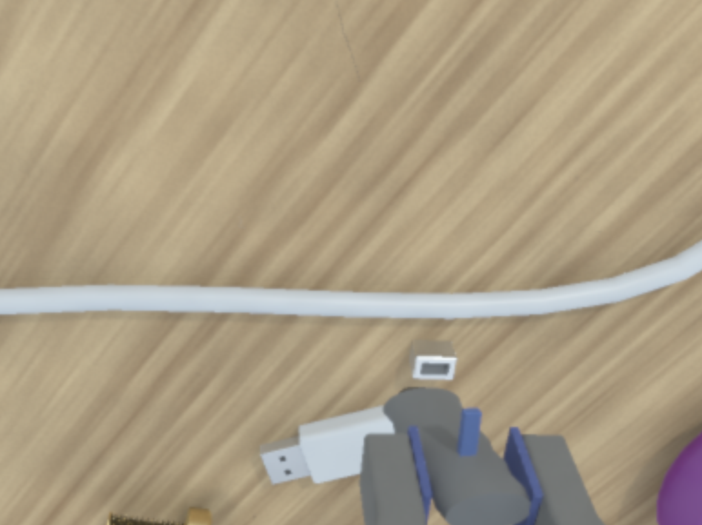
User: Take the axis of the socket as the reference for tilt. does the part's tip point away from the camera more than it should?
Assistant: yes
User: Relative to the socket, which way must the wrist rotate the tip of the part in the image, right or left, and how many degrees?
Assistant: Right, 10 degrees
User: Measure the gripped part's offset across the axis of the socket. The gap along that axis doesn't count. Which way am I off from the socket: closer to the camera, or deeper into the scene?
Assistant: Closer to the camera.
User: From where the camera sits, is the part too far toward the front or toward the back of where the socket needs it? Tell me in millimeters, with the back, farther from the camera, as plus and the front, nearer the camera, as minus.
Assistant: -45.2 mm
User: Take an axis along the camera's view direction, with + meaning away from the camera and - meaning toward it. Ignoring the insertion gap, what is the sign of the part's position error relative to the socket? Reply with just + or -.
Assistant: -
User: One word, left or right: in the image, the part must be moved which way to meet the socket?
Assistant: right
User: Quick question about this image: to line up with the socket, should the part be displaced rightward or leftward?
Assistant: It should be displaced rightward.
